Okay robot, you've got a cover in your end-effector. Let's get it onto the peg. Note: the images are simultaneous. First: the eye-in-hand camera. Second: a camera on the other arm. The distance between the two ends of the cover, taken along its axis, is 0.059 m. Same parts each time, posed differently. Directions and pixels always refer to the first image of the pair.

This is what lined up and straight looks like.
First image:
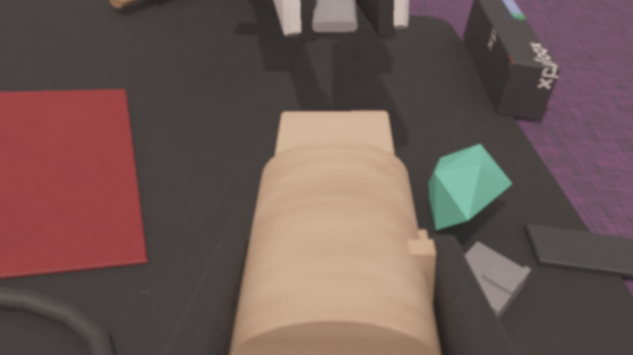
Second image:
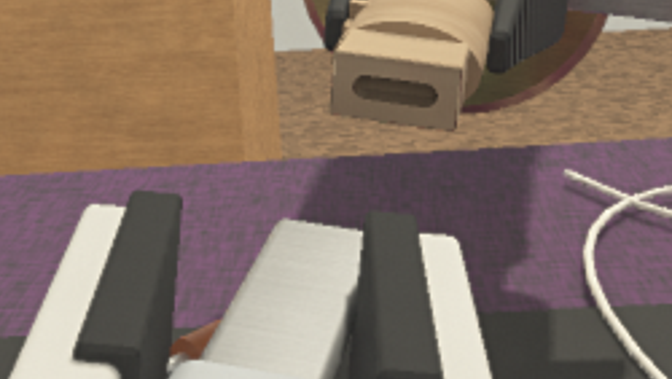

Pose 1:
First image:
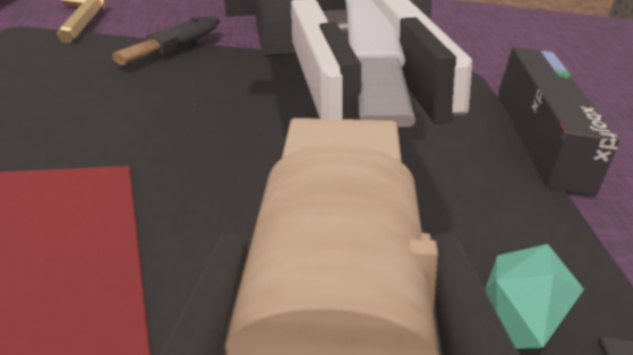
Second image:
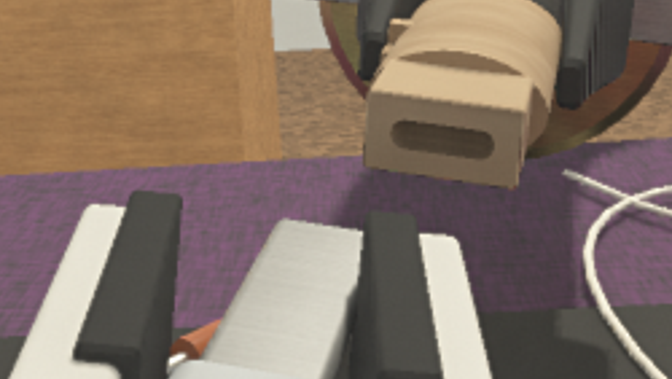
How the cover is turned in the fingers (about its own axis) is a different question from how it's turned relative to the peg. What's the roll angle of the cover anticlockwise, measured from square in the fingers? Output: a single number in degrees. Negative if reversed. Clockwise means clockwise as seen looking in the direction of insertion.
-1
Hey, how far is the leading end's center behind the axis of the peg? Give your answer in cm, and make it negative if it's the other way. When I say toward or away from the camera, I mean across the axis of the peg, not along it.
-0.75

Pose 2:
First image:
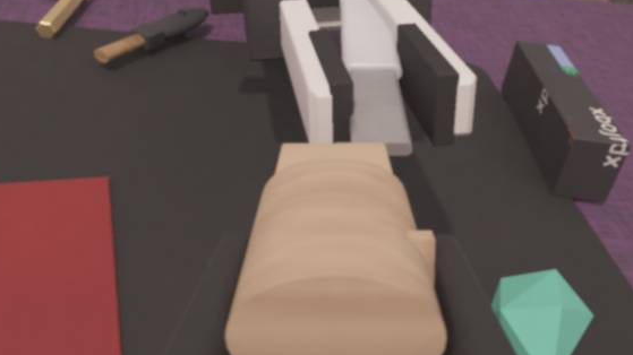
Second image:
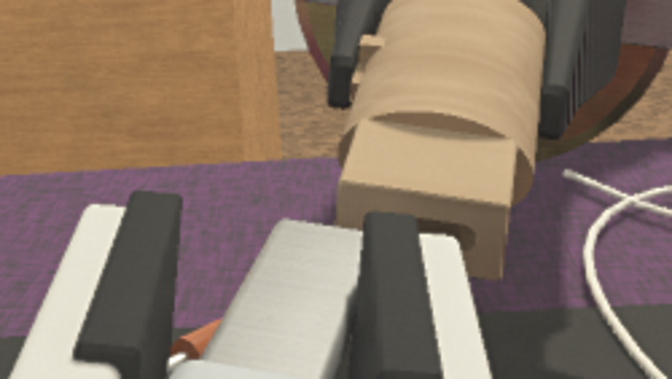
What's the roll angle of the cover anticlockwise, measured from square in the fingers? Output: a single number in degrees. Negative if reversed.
0

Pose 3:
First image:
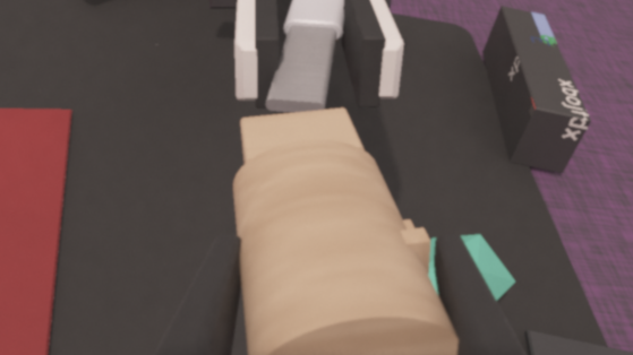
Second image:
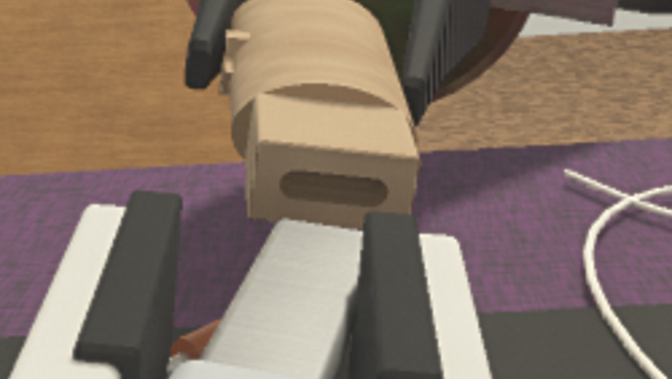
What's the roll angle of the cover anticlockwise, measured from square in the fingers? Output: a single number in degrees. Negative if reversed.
0
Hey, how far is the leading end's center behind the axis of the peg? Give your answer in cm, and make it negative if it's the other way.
-0.14

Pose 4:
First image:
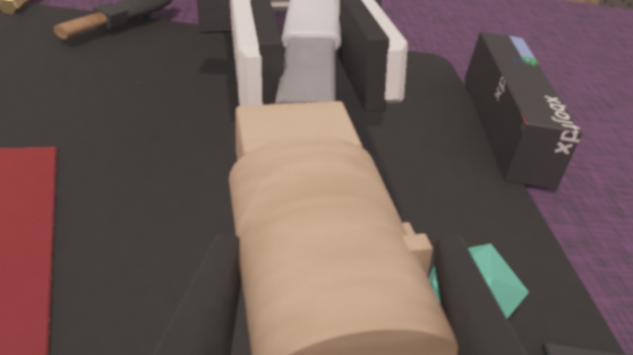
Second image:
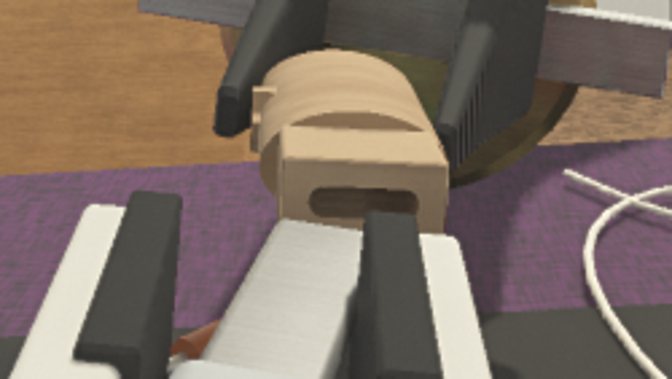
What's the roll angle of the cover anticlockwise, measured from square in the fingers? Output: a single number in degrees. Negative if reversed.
-4
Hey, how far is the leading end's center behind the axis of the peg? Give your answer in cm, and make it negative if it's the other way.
-0.06
